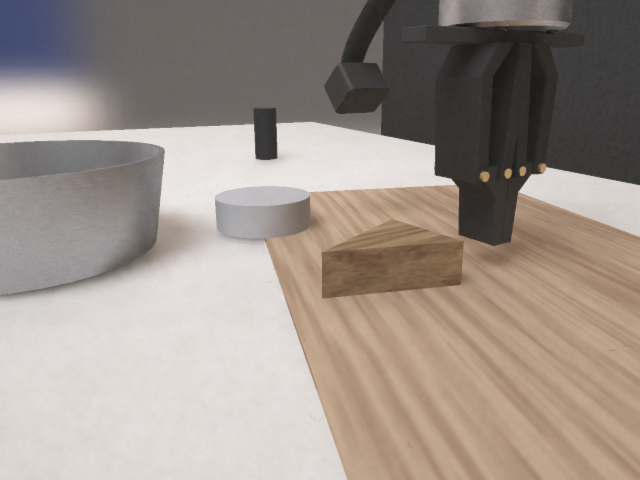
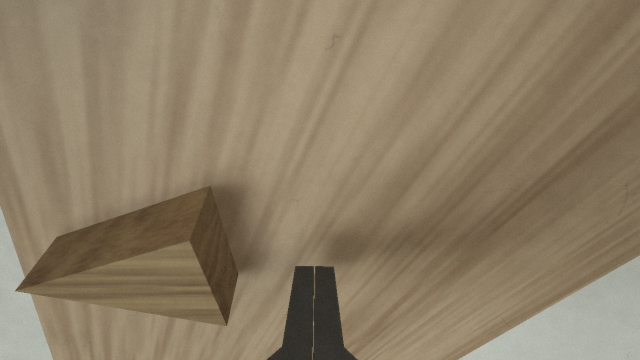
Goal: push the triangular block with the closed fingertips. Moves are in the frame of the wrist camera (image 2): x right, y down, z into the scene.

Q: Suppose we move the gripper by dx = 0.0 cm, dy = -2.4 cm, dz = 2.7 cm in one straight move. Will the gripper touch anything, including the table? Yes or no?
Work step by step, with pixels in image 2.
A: Path of the gripper's tip: [314, 285] to [315, 209]
Height above the table: 1.4 cm to -2.3 cm
After 1.5 cm, a finger hits the table at [297, 231].
Answer: Yes
